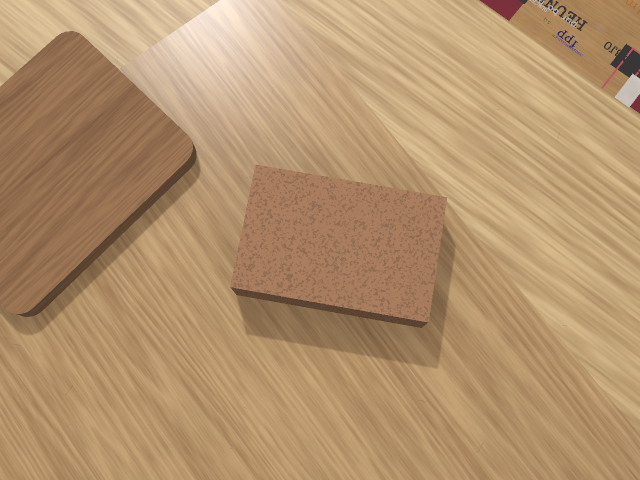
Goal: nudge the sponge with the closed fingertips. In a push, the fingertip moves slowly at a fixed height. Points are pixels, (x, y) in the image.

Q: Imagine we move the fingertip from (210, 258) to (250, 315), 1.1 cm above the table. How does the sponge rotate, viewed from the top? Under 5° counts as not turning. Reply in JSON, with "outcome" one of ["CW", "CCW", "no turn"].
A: {"outcome": "CCW"}
